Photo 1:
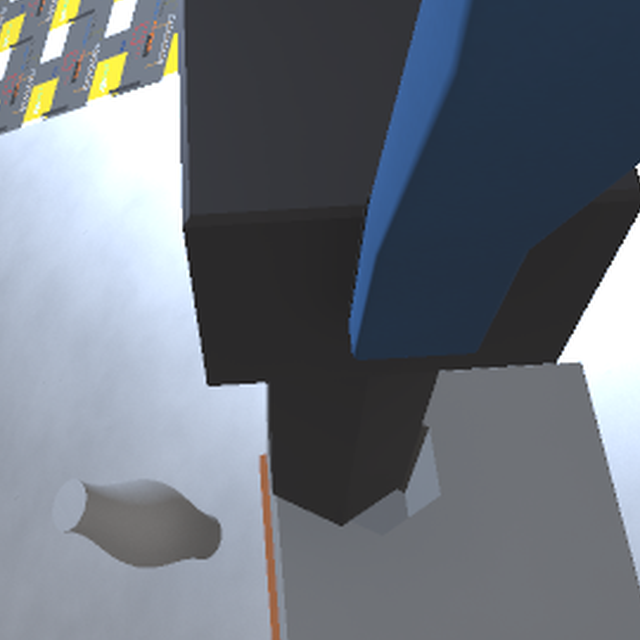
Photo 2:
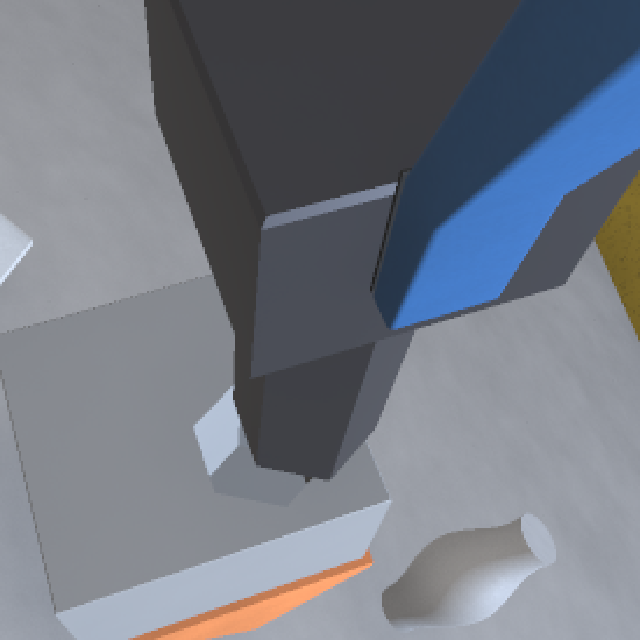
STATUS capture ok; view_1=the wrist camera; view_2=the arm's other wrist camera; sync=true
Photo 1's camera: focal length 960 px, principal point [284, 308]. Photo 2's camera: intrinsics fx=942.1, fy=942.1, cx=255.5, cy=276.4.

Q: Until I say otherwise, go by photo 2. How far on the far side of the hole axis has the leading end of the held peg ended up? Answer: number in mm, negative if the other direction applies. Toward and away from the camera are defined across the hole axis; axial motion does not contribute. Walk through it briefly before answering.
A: Photo 2: leading end at [303, 413], hole at [262, 440]
Photo 1: leading end at [333, 454], hole at [373, 465]
Let g be the gap along the axis, d the offset away from photo 2's camera, and s the offset to the right in photo 2
s ≈ 10.2 mm
In photo 2 it looks 8.0 mm out along the axis: 0.34 g + 0.94 d - 0.05 s = 8.0
In photo 1 it looks 0.0 mm out along the axis: 0.36 g - 0.93 d + 0.1 s = 0.0
Solving: g = 10.6 mm, d = 5.2 mm
So: 5.2
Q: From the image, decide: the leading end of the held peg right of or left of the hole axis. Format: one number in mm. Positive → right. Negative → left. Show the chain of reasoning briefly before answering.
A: Leading end at [303, 413], hole at [262, 440]
Gap along the axis ≈ 10.6 mm
Pushed straight in, it lands at [301, 427]
Its miss has a component of 36.8 px right
Scale that way ≈ 3.6 px/mm
Offset = 36.8 / 3.6 = 10.2 mm
So: 10.2
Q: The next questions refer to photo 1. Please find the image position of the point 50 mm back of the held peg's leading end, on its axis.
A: [344, 370]
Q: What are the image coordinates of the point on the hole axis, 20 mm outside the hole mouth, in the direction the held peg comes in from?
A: [380, 437]
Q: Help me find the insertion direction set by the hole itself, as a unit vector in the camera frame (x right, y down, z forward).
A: [-0.01, 0.49, 0.87]
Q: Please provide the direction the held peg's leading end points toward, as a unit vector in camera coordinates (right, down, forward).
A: [0.00, 0.50, 0.87]
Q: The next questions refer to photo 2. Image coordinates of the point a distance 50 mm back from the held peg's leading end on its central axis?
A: [321, 332]
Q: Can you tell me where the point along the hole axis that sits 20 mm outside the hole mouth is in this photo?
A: [264, 413]
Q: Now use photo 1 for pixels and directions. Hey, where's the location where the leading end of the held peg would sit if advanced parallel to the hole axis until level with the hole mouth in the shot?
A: [331, 468]
